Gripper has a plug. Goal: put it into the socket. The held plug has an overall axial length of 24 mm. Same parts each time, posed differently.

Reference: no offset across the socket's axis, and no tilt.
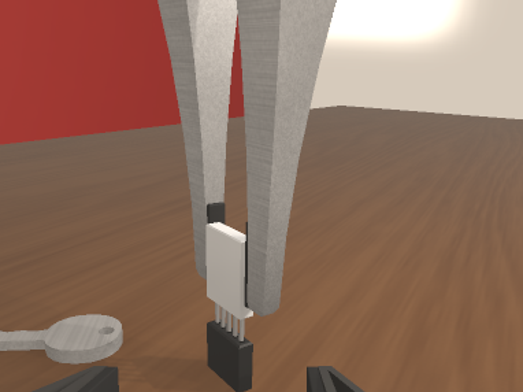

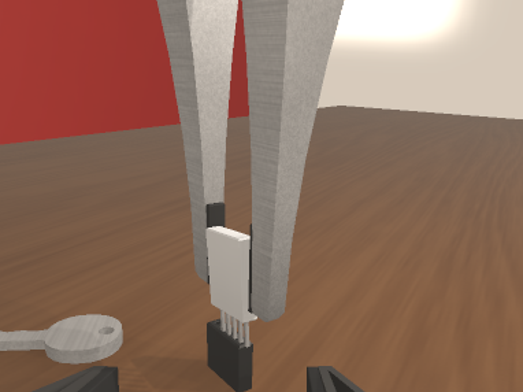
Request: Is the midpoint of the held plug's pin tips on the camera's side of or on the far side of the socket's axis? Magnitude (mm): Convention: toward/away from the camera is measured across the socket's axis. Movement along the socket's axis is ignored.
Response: 4.3 mm to the camera's side
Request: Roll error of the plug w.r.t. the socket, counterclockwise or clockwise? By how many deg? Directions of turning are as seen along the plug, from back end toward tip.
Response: 2° clockwise

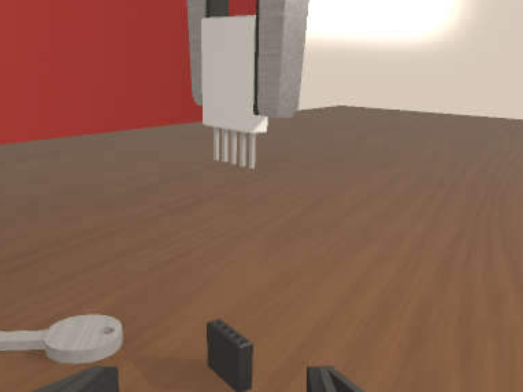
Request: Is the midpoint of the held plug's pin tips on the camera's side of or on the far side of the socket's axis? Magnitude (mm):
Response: 6.0 mm to the camera's side
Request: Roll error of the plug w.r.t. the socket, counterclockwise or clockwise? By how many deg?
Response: 7° counterclockwise

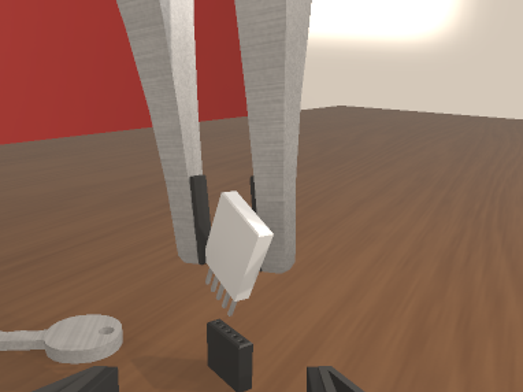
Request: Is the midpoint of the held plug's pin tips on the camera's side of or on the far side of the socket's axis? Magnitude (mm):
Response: 0.3 mm to the camera's side
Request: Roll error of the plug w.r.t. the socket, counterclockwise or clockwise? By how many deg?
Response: 1° counterclockwise

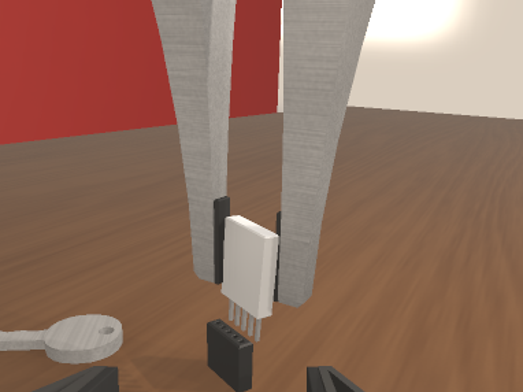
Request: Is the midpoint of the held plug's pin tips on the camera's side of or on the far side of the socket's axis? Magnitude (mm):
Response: 4.7 mm to the camera's side
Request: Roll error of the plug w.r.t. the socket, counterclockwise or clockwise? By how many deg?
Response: 0°

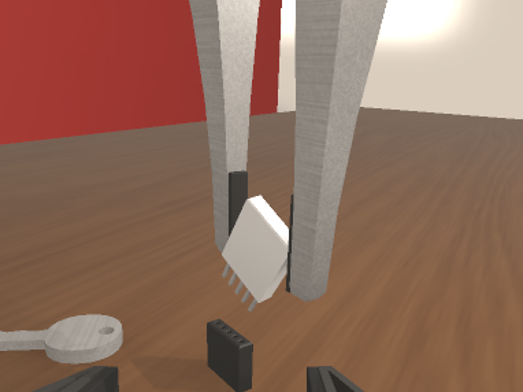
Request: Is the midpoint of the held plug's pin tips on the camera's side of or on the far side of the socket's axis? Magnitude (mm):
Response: 0.9 mm to the far side
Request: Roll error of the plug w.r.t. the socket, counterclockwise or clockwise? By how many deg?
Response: 8° counterclockwise

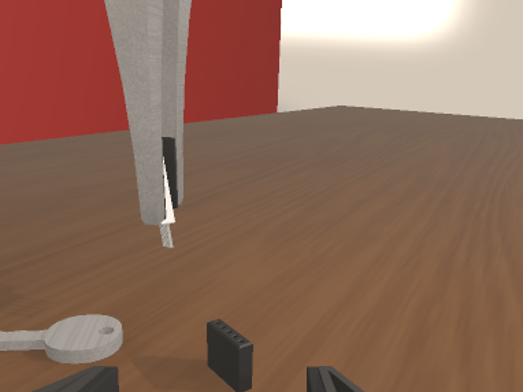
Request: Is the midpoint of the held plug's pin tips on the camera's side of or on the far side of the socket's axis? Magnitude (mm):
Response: 29.4 mm to the far side
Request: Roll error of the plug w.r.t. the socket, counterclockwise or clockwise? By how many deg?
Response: 14° clockwise

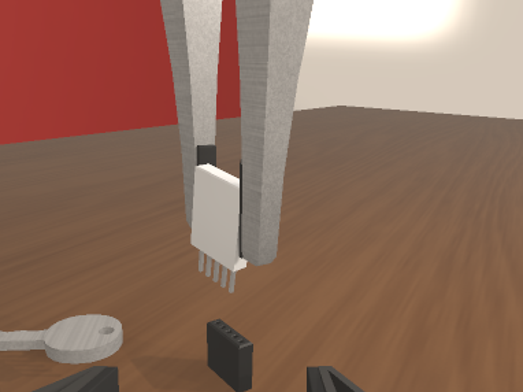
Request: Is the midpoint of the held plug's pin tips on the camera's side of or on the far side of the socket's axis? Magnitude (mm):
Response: 0.4 mm to the camera's side
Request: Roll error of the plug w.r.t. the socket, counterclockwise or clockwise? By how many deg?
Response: 10° counterclockwise
